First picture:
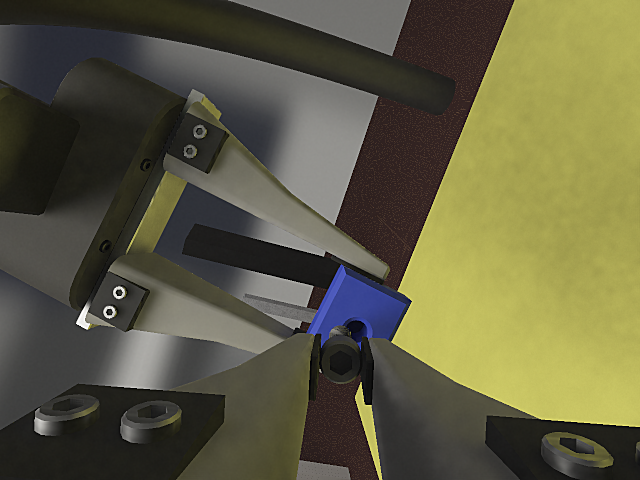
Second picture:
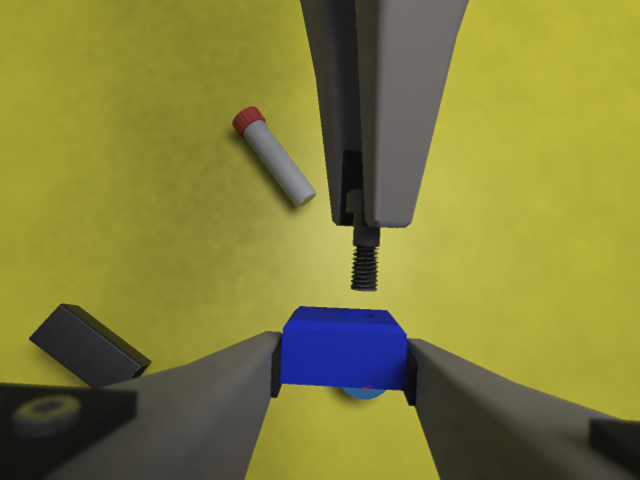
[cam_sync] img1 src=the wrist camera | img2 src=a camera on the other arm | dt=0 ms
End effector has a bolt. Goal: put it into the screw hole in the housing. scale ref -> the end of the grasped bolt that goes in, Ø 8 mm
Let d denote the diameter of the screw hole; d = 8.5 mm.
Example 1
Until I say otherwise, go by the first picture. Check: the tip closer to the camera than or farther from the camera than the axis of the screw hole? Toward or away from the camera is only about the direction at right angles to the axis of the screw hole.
closer
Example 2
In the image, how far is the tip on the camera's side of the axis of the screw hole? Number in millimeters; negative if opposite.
2.5
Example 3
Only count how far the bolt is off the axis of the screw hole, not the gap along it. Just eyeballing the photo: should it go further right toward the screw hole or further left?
It should go further right.
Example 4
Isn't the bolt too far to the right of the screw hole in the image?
No
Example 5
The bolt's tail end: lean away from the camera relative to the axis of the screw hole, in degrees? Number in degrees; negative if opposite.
-1
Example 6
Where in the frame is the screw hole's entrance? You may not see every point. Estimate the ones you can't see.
[356, 332]
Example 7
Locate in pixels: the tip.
[340, 335]
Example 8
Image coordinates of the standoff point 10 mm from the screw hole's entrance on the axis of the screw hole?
[359, 340]
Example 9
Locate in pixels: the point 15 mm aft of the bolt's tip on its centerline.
[340, 348]
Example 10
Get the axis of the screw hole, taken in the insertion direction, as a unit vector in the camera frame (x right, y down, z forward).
[0.02, 0.00, 1.00]
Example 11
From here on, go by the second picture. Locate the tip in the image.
[363, 289]
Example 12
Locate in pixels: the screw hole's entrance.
[354, 314]
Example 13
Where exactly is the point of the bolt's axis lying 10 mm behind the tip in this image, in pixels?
[365, 254]
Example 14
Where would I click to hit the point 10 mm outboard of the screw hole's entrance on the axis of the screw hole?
[355, 281]
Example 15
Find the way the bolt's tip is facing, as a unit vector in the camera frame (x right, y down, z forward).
[-0.05, 1.00, 0.00]
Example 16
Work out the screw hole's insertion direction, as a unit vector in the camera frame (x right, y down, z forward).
[-0.04, 1.00, -0.04]
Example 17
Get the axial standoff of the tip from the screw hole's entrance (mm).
8.2
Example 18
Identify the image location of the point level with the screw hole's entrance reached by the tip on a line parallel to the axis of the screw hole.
[362, 318]
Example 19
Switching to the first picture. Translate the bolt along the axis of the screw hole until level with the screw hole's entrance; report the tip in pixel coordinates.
[339, 329]
